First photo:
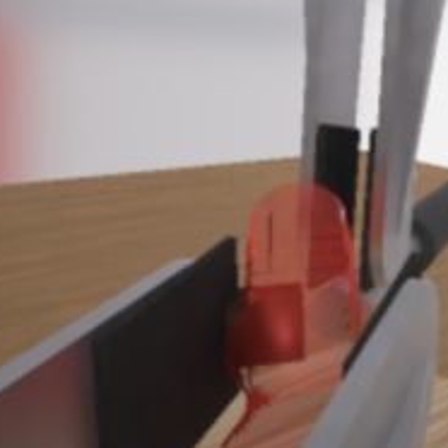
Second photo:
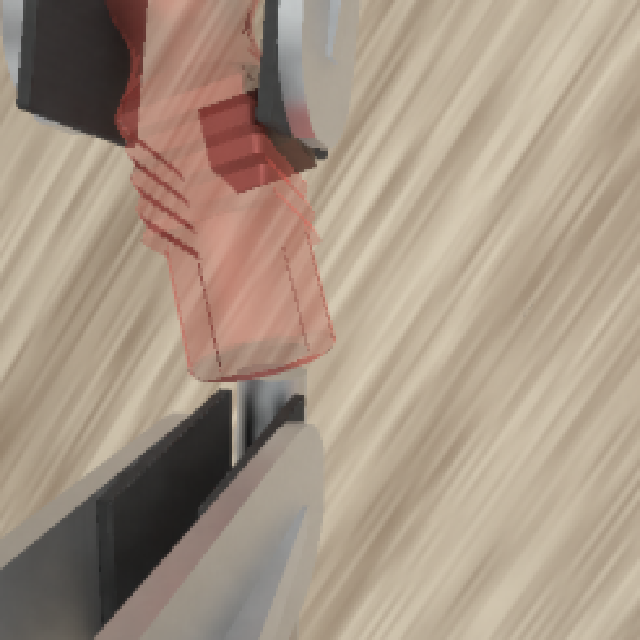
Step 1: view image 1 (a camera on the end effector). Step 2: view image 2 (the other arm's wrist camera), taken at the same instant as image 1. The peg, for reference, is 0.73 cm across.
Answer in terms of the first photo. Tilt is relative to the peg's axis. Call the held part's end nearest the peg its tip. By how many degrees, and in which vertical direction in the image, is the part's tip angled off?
23.8° up
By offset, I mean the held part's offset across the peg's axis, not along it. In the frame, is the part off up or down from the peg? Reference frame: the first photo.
up
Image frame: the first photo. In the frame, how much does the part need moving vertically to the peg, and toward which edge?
15 mm, toward the bottom edge
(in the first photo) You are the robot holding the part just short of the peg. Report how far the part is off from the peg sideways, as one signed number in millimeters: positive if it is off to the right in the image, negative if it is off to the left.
-3 mm
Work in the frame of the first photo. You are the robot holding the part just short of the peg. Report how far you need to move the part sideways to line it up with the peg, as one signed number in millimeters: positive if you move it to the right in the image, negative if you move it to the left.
+3 mm
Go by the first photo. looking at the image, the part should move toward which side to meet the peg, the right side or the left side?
the right side
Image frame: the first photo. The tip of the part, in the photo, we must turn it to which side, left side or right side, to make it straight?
right
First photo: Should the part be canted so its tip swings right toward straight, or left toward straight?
Right
